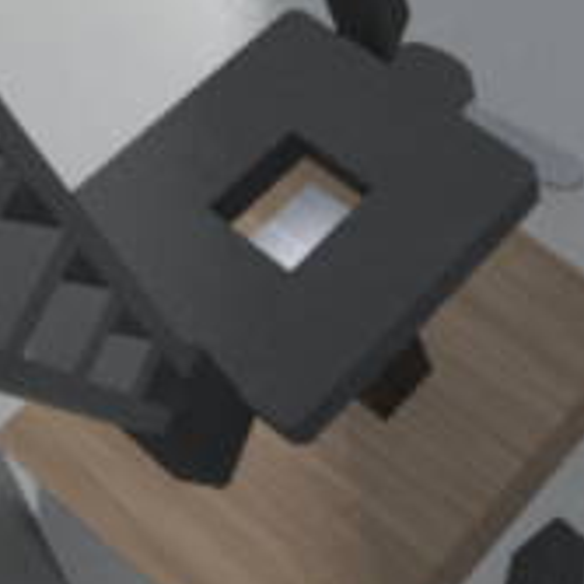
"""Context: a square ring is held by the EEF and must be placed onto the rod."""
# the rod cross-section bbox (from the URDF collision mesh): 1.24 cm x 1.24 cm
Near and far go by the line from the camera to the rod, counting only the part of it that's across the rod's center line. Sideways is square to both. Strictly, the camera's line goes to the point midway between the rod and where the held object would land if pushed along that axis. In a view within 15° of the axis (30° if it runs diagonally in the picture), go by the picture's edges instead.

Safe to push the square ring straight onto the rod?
Yes. It's lined up and straight, so slide it straight on.
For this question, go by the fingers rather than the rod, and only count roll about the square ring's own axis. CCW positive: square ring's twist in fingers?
-26°
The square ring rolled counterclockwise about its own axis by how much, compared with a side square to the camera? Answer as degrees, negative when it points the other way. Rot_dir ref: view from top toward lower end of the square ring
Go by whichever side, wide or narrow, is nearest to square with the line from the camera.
22
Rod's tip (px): (310, 234)
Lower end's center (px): (304, 223)
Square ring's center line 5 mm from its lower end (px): (294, 205)
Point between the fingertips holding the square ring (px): (305, 221)
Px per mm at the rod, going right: 7.4
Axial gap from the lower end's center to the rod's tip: 2.9 mm
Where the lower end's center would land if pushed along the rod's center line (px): (310, 234)
